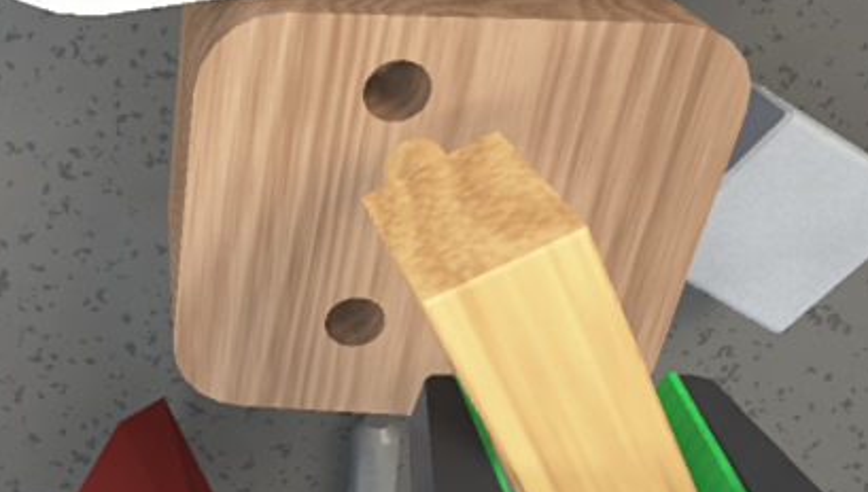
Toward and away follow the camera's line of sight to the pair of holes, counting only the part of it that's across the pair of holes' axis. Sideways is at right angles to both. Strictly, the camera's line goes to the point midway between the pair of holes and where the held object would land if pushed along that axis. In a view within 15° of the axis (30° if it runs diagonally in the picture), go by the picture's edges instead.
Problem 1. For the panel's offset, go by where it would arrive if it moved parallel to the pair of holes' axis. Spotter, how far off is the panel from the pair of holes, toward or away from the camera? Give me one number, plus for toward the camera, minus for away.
-9 mm
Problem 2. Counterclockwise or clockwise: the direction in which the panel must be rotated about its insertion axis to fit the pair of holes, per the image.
clockwise
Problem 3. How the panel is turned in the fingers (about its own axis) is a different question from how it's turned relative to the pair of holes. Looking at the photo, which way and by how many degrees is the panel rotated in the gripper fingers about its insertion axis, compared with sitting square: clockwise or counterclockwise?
counterclockwise, 32°
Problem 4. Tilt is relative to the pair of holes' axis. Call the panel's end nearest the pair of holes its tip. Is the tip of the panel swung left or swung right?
It's swung left.
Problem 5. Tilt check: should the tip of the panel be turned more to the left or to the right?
right
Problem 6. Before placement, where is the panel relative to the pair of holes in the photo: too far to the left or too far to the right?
It's too far to the right.
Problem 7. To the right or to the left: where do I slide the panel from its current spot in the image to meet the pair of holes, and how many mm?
To the left, 7 mm
